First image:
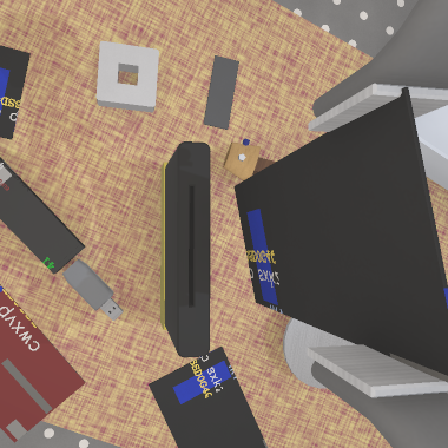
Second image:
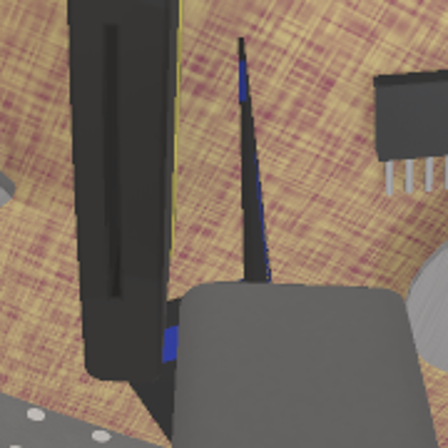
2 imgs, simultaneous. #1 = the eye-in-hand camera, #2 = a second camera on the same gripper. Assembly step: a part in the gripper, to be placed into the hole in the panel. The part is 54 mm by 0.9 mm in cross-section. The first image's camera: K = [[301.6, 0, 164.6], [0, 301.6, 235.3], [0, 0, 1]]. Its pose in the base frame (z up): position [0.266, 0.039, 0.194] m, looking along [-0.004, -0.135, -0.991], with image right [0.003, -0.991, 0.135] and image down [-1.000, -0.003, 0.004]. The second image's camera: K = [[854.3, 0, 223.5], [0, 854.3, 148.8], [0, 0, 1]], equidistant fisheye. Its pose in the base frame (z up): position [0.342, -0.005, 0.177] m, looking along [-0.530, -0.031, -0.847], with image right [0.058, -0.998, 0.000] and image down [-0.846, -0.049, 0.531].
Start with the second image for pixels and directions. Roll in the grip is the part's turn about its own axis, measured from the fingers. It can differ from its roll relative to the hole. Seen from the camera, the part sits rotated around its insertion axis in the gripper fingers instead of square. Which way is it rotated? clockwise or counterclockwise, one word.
counterclockwise
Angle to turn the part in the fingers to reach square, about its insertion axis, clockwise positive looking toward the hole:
+10°
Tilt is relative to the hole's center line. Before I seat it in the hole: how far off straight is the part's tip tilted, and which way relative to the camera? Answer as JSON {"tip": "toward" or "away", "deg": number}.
{"tip": "away", "deg": 3}
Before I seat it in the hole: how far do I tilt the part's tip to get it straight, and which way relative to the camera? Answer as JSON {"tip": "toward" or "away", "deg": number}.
{"tip": "toward", "deg": 3}
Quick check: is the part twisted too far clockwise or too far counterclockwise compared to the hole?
counterclockwise
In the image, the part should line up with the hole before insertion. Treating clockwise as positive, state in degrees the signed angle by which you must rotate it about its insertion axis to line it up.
+10°
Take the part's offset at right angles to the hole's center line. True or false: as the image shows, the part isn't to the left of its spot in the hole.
True
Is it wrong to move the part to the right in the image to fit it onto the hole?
Yes
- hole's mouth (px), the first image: (192, 246)
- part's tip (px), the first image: (245, 244)
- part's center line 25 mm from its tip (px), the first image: (271, 243)
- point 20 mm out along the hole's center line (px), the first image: (203, 248)
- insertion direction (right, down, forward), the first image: [-0.13, 0.00, 0.99]
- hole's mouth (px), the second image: (112, 177)
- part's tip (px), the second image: (258, 189)
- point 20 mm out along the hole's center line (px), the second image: (98, 253)
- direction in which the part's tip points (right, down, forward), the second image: [0.01, -0.49, 0.87]
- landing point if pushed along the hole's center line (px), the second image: (258, 180)
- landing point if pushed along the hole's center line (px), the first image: (243, 243)
